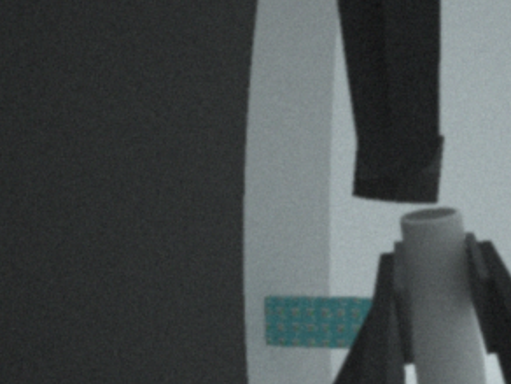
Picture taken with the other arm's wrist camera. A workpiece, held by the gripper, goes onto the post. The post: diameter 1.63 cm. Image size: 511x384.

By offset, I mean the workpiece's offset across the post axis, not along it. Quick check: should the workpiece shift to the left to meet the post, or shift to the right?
It should shift to the right.
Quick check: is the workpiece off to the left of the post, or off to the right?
It's off to the left.
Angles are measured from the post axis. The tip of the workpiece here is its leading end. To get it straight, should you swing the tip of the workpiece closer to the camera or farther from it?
farther
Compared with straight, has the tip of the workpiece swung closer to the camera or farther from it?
closer
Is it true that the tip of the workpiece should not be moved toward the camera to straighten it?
Yes
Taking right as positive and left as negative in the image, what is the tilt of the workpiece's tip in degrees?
-13°
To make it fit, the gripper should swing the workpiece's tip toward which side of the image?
Right
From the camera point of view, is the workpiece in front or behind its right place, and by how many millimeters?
Behind, 5 mm
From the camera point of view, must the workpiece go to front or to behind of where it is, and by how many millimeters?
To front, 5 mm
